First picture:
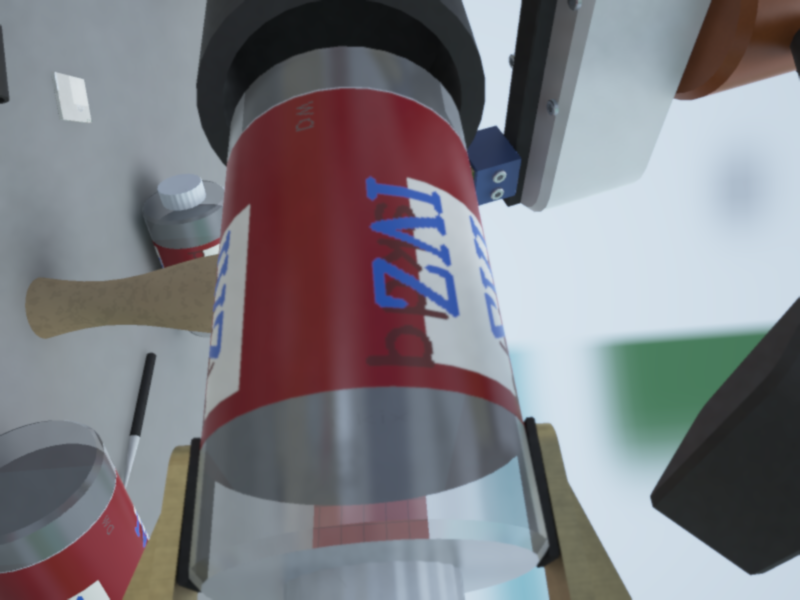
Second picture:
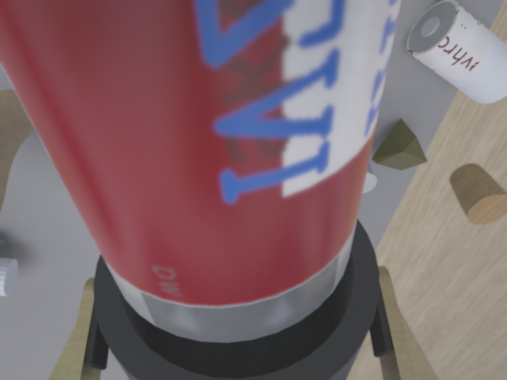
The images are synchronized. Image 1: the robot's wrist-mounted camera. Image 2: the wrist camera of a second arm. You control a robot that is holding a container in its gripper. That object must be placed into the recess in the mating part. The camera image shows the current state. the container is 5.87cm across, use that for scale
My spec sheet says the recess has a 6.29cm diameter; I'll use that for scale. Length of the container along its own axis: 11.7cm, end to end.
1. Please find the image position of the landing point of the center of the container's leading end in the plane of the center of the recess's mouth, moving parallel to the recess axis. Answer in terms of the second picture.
(233,257)
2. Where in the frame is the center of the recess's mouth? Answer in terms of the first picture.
(345,113)
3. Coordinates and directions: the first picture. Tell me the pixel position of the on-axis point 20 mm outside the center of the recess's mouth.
(350,164)
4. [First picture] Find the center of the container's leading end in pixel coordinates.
(347,143)
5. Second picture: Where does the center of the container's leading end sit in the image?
(231,233)
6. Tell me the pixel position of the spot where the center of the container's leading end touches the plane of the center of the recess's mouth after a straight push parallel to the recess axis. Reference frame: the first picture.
(345,116)
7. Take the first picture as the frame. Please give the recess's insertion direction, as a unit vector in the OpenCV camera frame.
[-0.11, -0.80, 0.58]
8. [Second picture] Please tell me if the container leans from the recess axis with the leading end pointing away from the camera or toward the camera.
toward
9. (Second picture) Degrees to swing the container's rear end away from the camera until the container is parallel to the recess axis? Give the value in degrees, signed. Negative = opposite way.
-2
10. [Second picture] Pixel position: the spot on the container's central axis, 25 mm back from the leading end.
(221,157)
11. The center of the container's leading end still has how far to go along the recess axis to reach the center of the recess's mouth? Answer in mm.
11 mm
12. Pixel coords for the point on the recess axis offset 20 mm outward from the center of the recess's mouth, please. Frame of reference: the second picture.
(234,209)
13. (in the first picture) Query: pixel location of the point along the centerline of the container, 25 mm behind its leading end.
(352,216)
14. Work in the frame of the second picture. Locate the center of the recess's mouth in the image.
(237,257)
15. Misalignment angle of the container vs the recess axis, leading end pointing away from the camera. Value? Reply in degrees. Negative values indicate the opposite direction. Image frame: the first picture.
-2
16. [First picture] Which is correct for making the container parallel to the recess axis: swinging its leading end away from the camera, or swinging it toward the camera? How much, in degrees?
2 degrees away
